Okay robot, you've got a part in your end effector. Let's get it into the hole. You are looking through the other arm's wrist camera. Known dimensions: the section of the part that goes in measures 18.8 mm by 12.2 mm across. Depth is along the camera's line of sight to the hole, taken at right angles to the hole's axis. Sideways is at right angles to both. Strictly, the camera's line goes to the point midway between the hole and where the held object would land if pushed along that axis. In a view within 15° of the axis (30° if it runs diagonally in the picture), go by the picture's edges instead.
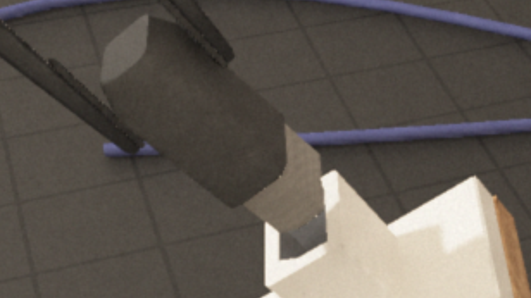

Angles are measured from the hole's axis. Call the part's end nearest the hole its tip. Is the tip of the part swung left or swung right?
It's swung right.

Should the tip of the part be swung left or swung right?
It should be swung left.

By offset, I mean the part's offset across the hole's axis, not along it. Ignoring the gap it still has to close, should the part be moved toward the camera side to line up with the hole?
No

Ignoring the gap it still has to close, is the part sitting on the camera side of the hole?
Yes

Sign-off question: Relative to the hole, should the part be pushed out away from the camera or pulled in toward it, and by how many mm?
Out away from the camera, 8 mm

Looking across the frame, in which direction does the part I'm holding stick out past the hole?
To the right.

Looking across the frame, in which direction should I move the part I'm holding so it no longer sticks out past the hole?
To the left.
